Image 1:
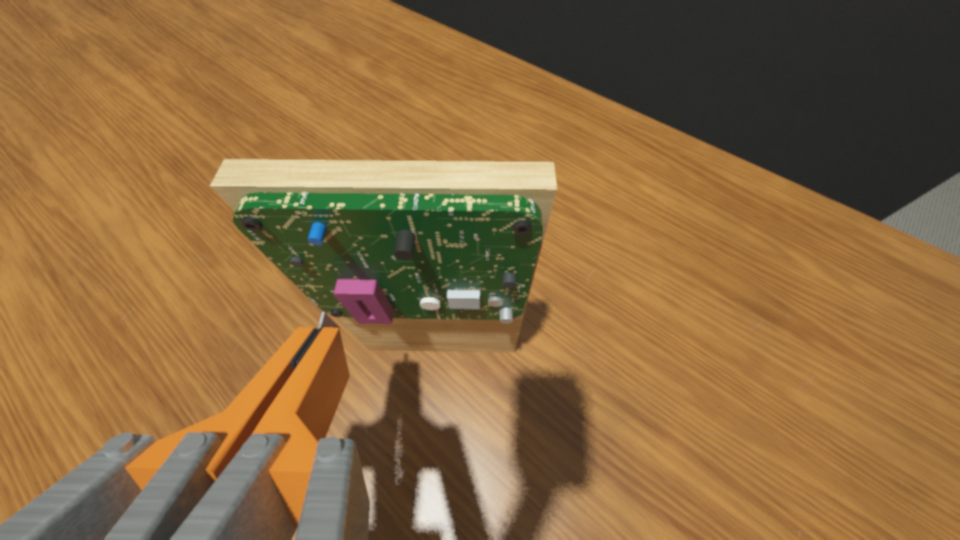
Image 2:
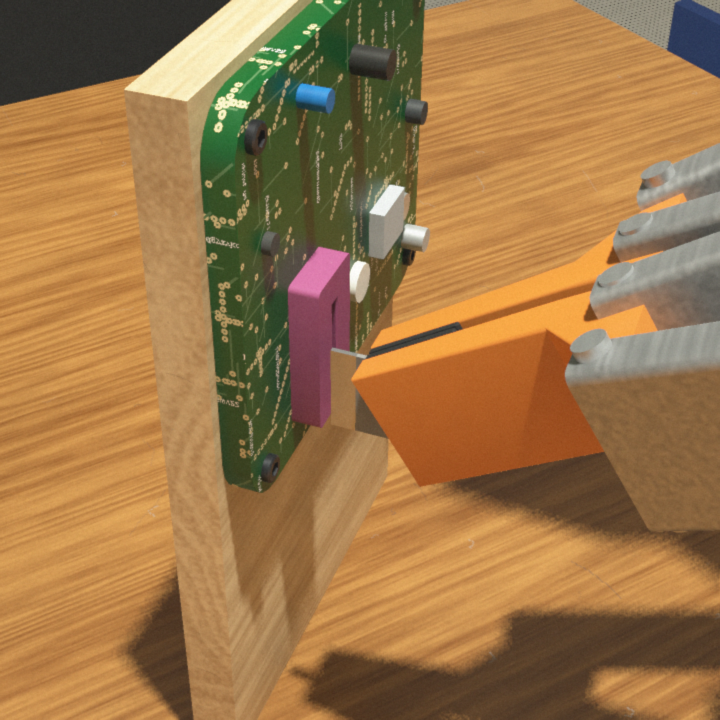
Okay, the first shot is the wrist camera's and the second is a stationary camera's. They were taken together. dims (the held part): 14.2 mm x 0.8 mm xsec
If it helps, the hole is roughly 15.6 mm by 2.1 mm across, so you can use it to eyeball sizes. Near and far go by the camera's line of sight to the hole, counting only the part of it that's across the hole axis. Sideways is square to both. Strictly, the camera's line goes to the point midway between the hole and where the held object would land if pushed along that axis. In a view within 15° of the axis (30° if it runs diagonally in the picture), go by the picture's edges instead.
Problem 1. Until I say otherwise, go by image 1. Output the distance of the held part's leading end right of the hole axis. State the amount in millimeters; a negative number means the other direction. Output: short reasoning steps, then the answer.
Tip at (331, 319), hole at (365, 310)
Gap along the axis ≈ 3.7 mm
Pushed straight in, it lands at (334, 309)
Its miss has a component of 30.7 px left
Scale that way ≈ 3.06 px/mm
Offset = 30.7 / 3.06 = 10.0 mm
Final answer: -10.0
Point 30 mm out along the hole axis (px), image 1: (347, 402)
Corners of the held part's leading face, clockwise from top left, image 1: (322, 311), (324, 311), (340, 327), (338, 327)
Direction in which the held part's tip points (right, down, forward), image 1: [0.02, -0.87, 0.49]
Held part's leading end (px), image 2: (331, 386)
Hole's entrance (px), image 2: (335, 342)
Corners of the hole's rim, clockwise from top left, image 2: (337, 298), (337, 377), (332, 384), (332, 305)
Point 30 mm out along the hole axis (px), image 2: (519, 385)
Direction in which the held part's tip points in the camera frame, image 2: [-0.94, -0.22, 0.27]
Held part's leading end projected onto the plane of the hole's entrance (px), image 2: (308, 381)

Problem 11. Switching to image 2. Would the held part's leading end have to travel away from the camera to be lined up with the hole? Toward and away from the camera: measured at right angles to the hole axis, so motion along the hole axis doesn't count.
Yes

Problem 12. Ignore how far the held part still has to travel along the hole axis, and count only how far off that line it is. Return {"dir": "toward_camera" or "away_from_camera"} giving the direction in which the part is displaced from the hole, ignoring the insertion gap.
{"dir": "toward_camera"}
